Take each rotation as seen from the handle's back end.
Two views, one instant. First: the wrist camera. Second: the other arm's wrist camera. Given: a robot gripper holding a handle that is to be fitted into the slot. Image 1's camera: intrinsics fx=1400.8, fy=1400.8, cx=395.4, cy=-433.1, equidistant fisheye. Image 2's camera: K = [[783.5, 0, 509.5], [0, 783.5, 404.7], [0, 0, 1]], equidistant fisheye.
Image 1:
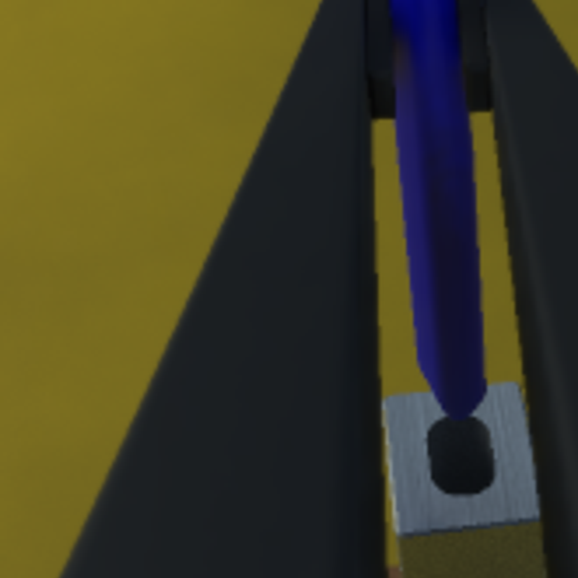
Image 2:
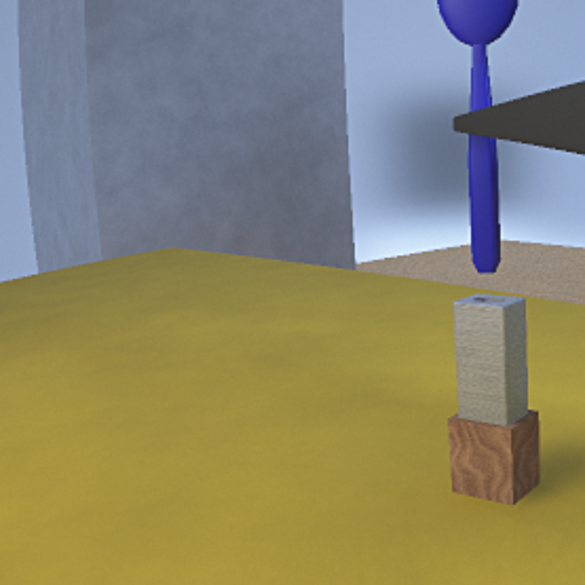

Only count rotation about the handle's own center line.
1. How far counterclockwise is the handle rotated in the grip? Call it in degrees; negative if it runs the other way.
18.6
